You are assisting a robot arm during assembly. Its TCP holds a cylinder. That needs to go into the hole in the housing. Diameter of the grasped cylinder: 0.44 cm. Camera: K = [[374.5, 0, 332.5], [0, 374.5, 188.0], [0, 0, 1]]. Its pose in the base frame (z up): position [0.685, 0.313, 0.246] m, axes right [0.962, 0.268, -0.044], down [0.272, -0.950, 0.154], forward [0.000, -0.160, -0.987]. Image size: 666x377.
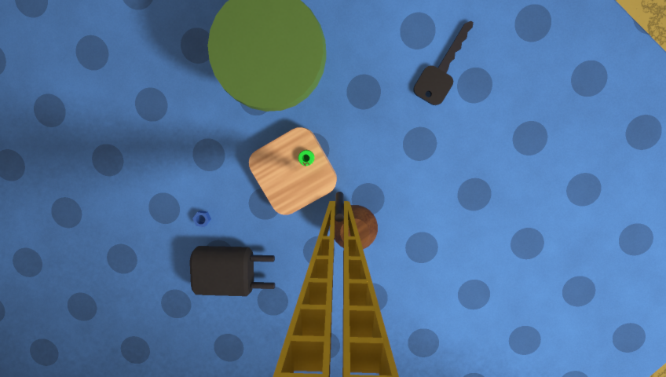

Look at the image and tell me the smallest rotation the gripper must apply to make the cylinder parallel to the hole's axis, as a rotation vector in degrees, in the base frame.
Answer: [-8, -3, 0]
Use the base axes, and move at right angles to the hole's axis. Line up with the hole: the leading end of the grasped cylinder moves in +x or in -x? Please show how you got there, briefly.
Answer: Move right ≈ -21.6 mm, along [0.96, 0.27, 0.00]
Move down in the image ≈ -18.6 mm, along [0.27, -0.96, 0.00]
x: -21.6 × 0.96 + -18.6 × 0.27 = -25.8 mm
=> -x
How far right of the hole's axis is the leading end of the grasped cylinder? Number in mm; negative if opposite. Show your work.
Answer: Leading end at x=339, y=195, hole at x=305, y=158
Gap along the axis ≈ 25.1 mm
Pushed straight in, it lands at x=340, y=188
Its miss has a component of 34.7 px right
Scale that way ≈ 1.61 px/mm
Offset = 34.7 / 1.61 = 21.6 mm
=> 21.6
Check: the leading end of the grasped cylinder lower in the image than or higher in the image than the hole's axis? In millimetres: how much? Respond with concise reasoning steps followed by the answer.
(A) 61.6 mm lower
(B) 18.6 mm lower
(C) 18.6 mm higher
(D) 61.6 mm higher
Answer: Leading end at x=339, y=195, hole at x=305, y=158
Gap along the axis ≈ 25.1 mm
Pushed straight in, it lands at x=340, y=188
Its miss has a component of 29.8 px down in the image
Scale that way ≈ 1.6 px/mm
Offset = 29.8 / 1.6 = 18.6 mm
=> B
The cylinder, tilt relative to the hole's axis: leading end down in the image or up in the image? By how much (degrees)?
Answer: up, 9 degrees
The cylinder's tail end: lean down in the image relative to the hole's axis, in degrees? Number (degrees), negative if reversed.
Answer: 9
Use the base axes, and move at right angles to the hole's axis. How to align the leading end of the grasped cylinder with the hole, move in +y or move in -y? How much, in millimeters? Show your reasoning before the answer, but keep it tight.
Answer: Move right ≈ -21.6 mm, along [0.96, 0.27, 0.00]
Move down in the image ≈ -18.6 mm, along [0.27, -0.96, 0.00]
y: -21.6 × 0.27 + -18.6 × -0.96 = 12.0 mm
=> +y, 12.0 mm
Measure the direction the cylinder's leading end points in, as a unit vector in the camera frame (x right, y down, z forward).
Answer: [0.02, -0.30, 0.95]
